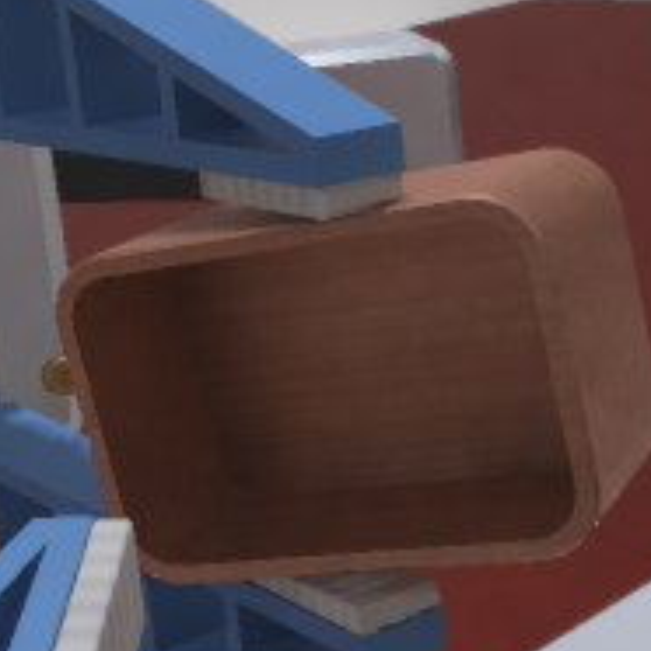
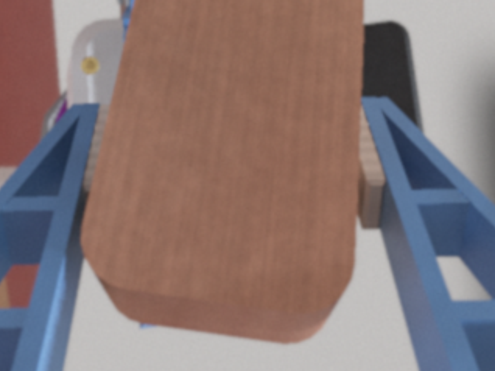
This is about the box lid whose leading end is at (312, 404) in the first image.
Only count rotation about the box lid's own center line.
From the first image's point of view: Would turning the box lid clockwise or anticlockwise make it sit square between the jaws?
Clockwise
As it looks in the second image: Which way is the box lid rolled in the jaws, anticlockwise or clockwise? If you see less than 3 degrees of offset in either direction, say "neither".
Clockwise
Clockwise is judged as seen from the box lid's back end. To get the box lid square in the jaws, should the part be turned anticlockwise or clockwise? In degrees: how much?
Anticlockwise, 9 degrees
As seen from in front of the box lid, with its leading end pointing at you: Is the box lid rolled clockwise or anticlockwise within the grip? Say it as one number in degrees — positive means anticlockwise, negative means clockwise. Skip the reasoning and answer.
9
